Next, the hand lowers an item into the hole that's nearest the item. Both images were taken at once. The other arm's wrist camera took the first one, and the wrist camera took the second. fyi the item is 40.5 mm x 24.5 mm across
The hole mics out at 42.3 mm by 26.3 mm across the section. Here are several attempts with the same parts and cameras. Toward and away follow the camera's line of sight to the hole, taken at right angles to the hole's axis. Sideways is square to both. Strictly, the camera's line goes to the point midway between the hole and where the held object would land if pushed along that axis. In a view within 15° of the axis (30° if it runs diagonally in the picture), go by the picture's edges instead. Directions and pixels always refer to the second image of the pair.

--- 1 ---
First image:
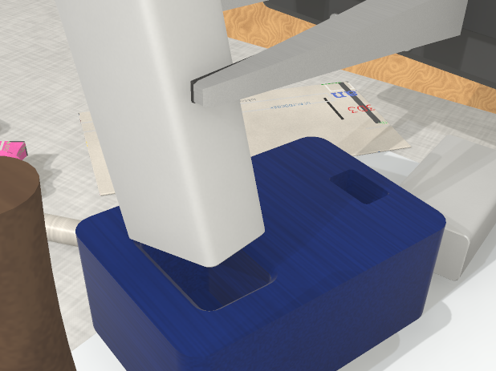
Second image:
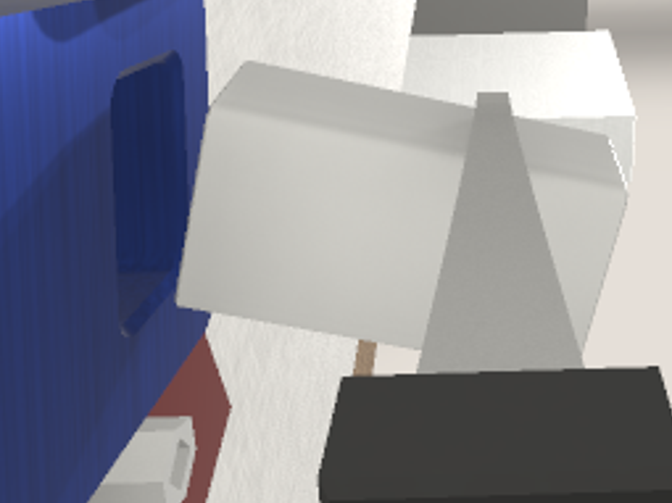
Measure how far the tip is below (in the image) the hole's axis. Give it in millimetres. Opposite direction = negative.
-0.8
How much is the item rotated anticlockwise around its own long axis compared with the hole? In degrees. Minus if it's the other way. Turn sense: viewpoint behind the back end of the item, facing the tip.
11
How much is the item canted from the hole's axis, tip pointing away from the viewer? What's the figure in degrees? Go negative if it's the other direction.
-8
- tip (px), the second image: (212, 176)
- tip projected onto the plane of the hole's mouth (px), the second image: (160, 178)

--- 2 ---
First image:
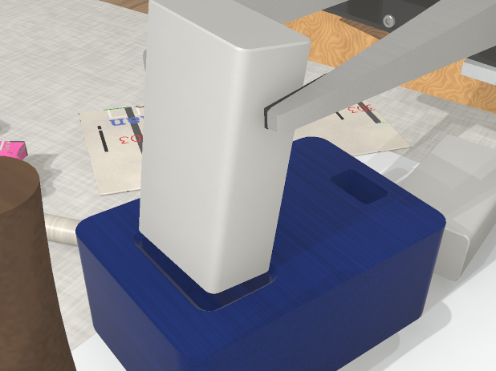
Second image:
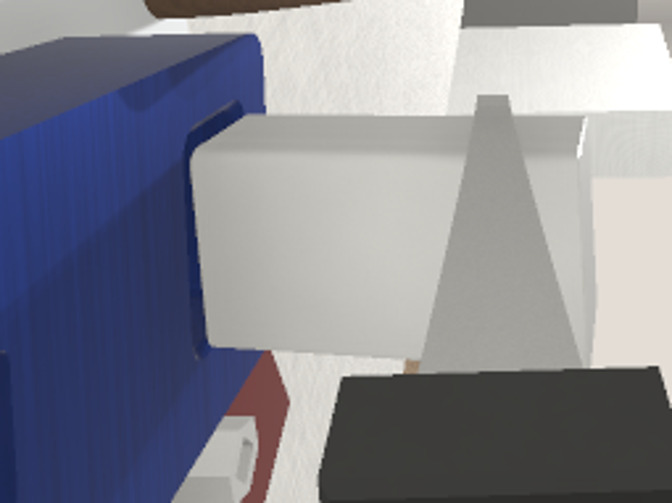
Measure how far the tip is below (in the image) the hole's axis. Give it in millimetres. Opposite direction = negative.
0.6
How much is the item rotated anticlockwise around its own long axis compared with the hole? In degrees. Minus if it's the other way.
3
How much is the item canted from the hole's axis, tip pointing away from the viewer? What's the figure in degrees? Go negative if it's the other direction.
7
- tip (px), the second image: (230, 224)
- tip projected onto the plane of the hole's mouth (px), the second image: (220, 224)

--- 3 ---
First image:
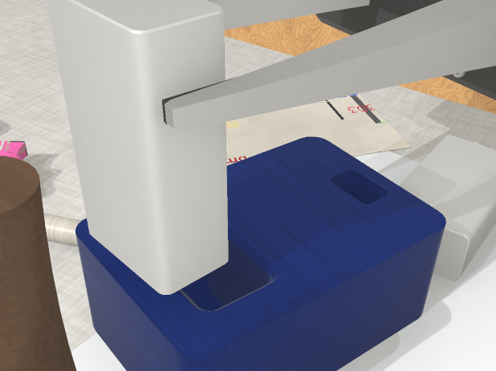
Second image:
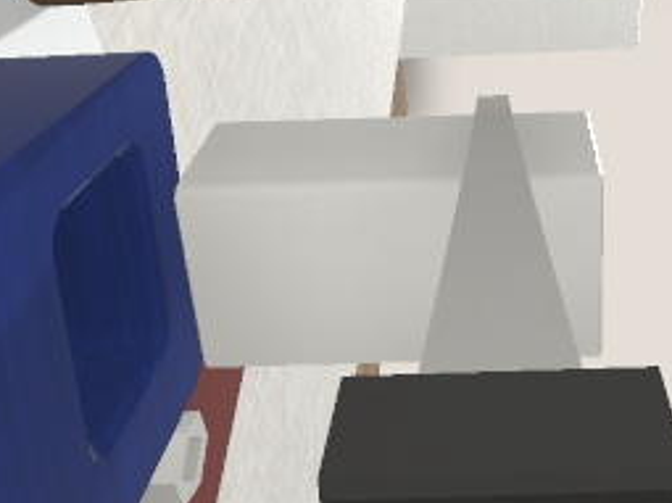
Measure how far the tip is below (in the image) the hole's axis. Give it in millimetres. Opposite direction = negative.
-8.0
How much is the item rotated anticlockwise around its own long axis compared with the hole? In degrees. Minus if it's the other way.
5
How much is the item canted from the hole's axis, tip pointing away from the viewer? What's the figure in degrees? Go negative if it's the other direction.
-1
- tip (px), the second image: (212, 241)
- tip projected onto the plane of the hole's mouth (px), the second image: (157, 243)

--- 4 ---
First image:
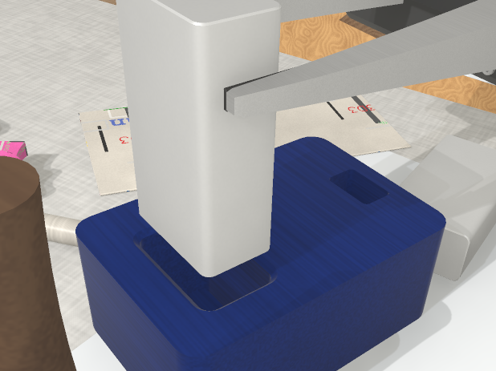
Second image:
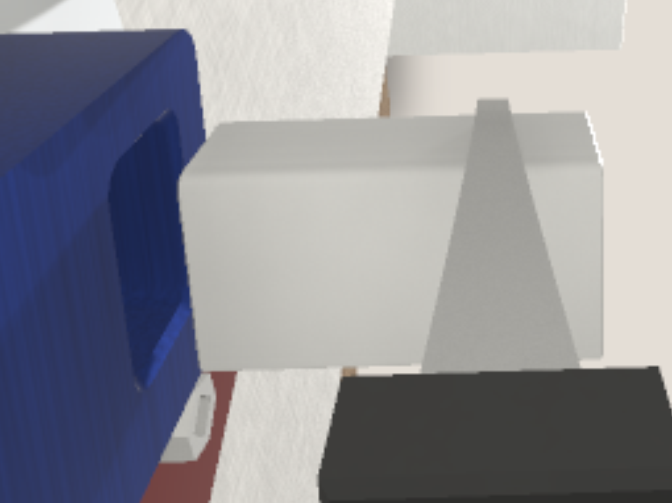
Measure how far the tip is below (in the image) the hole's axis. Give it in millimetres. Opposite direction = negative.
0.0
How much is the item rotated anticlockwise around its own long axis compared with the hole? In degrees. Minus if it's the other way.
0
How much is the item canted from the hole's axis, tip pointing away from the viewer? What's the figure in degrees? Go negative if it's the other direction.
0
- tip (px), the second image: (211, 241)
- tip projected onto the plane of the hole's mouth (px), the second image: (158, 243)
